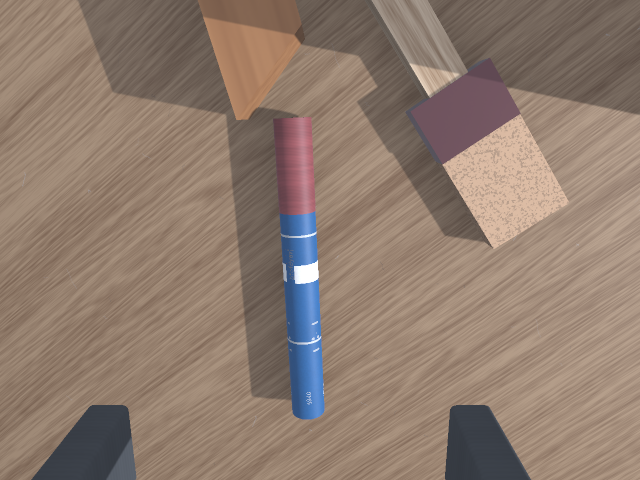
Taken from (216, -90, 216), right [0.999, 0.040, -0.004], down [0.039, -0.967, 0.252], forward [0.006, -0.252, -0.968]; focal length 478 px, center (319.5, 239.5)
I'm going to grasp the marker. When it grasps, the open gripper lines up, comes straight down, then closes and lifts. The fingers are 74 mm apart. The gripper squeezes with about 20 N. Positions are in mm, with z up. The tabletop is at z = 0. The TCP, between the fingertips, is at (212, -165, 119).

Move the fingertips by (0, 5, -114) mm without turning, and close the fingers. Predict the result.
It's held firmly, and lifts cleanly.

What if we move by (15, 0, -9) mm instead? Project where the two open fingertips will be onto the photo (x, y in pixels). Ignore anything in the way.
(204, 421) and (495, 421)

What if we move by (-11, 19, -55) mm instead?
(159, 285) and (379, 284)
